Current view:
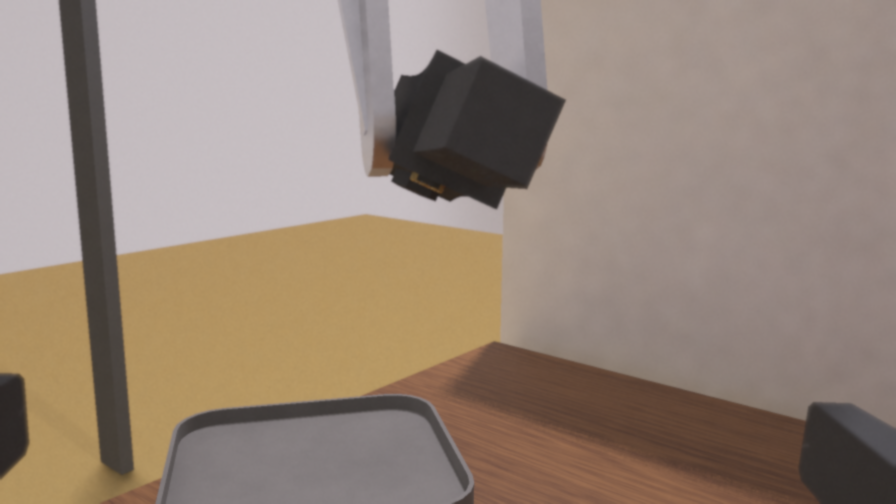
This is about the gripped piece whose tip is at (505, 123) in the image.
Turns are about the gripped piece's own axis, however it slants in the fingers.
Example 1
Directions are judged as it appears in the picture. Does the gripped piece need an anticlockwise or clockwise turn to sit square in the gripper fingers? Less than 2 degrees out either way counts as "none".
anticlockwise

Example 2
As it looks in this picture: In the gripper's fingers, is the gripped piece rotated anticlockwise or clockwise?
clockwise

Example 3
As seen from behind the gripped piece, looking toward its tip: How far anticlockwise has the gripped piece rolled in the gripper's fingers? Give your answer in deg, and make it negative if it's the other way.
25
